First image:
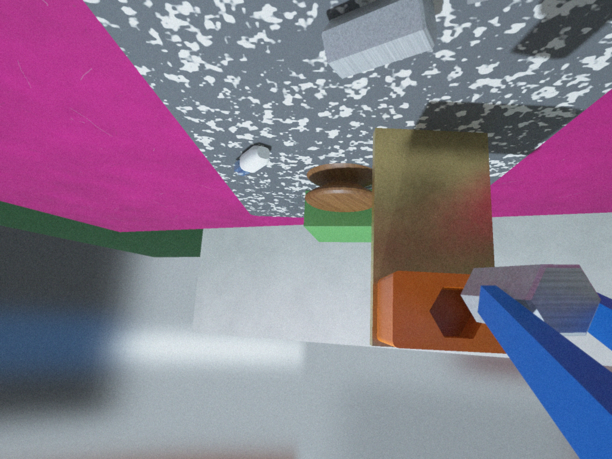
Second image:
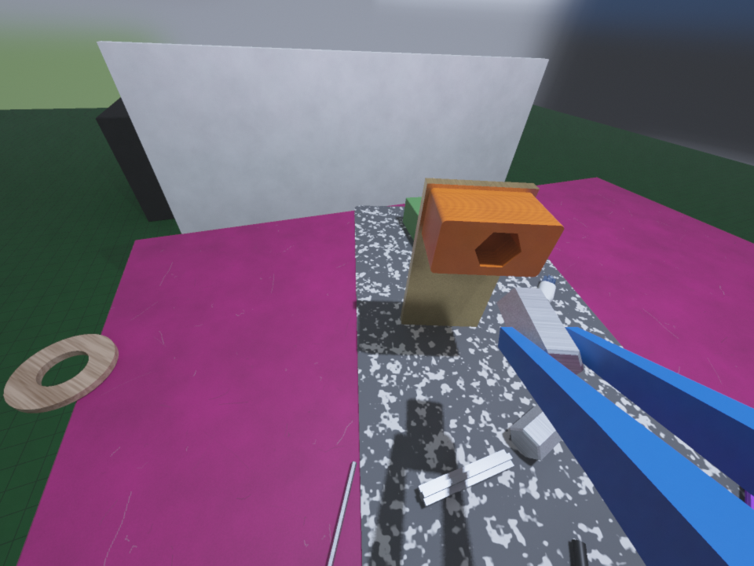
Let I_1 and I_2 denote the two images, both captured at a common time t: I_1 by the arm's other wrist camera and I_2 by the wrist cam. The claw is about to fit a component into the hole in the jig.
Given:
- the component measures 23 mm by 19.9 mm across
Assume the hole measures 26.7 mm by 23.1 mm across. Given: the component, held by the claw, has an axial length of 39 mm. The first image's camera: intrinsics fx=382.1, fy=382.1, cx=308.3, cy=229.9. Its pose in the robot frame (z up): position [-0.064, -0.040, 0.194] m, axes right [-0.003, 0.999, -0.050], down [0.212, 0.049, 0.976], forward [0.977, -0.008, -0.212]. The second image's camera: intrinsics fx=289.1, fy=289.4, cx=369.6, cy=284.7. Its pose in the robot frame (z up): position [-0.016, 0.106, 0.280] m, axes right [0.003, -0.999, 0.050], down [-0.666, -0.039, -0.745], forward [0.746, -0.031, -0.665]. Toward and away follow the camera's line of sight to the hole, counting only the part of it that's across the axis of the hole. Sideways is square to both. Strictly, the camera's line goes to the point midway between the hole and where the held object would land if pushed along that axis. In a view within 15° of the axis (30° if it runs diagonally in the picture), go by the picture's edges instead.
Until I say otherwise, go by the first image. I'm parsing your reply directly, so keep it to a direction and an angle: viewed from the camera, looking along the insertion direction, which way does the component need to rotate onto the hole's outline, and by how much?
clockwise 3°

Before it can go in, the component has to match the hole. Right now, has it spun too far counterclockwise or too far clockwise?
counterclockwise

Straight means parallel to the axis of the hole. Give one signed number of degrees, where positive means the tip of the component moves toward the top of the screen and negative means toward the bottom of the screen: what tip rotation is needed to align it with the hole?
-5

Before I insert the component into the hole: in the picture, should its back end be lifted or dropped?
Lifted

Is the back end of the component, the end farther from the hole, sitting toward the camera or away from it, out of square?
Away from it

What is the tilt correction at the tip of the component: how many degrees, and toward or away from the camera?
5° away from the camera

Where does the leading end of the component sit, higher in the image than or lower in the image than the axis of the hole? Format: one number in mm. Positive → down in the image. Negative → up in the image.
-6.6

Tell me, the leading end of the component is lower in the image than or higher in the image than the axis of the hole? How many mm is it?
higher, 6.6 mm
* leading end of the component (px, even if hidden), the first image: [488, 294]
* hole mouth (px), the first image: [457, 312]
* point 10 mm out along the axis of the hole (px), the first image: [466, 312]
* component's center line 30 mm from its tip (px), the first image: [543, 298]
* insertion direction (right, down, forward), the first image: [0.00, 0.21, 0.98]
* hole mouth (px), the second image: [498, 250]
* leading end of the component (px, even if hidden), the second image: [520, 302]
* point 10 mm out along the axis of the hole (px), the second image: [504, 261]
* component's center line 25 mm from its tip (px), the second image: [539, 341]
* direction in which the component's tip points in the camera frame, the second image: [0.09, -0.60, 0.80]
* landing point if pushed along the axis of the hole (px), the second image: [497, 260]
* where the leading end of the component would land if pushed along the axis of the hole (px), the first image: [454, 298]
